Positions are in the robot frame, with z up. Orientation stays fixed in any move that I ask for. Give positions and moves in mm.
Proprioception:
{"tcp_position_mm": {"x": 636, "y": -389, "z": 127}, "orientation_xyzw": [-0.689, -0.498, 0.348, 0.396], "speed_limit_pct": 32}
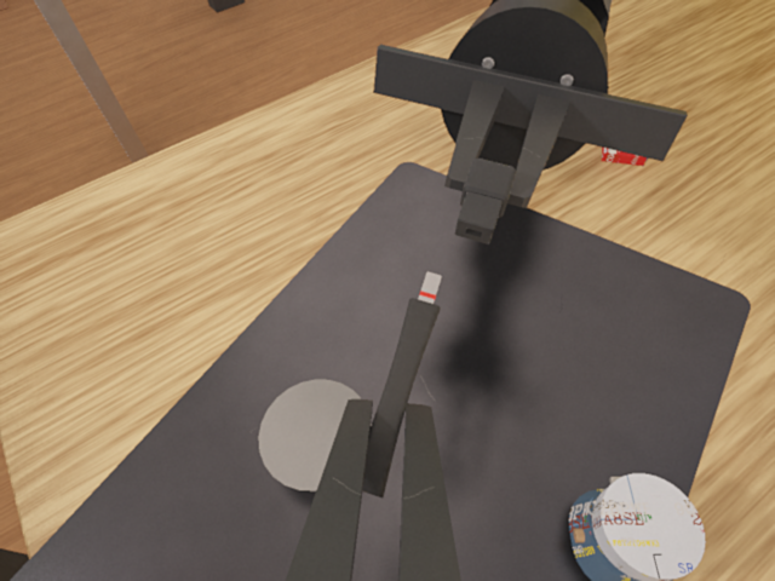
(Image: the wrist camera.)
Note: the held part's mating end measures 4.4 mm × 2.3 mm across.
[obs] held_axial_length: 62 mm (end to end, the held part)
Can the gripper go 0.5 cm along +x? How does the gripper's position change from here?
{"x": 5, "y": 0, "z": 0}
